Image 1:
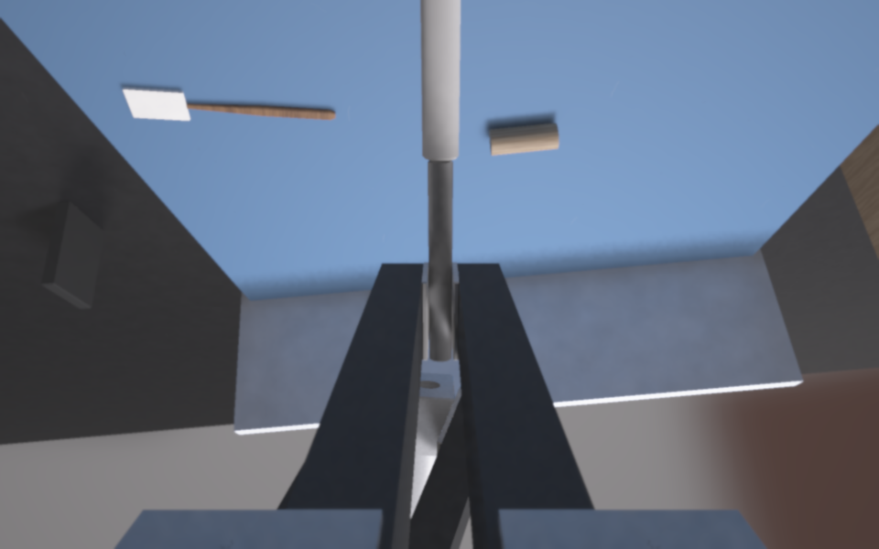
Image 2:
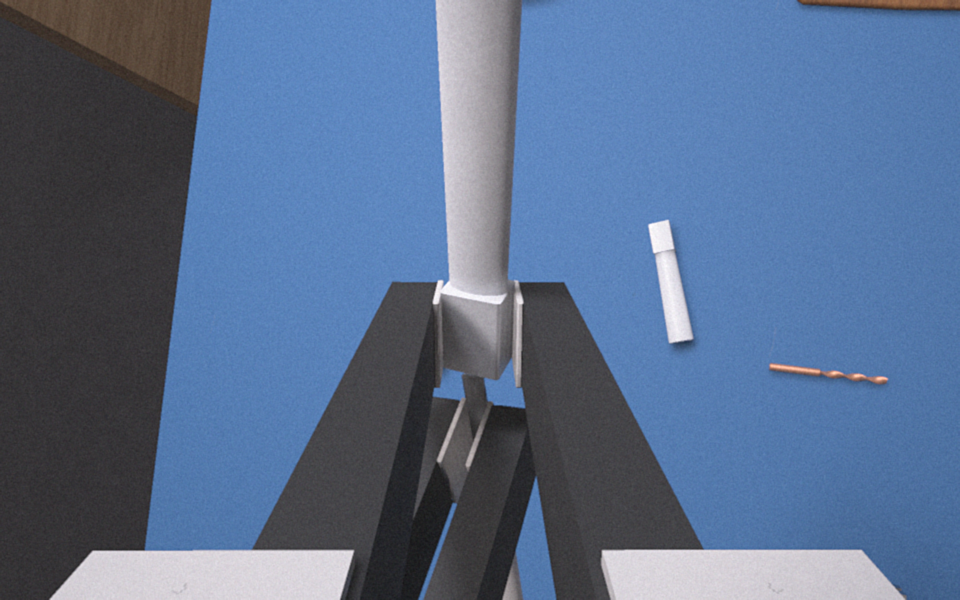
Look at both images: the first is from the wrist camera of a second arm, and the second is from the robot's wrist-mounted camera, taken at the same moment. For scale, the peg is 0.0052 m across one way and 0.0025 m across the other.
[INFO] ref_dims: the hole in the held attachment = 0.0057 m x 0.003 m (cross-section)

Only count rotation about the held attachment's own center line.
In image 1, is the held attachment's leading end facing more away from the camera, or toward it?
Toward
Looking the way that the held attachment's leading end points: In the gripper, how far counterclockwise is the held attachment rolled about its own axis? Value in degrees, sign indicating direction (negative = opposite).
-21.3
